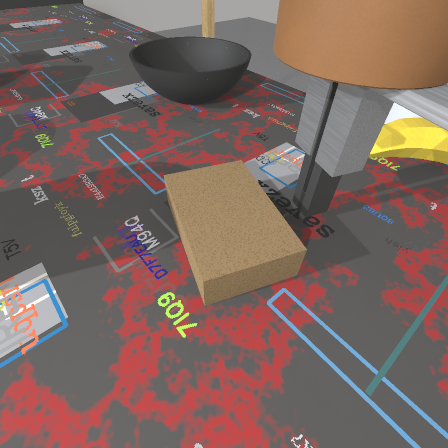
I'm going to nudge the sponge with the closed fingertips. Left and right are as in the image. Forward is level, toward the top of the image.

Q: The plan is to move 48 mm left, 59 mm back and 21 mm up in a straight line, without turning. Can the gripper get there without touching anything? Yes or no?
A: No
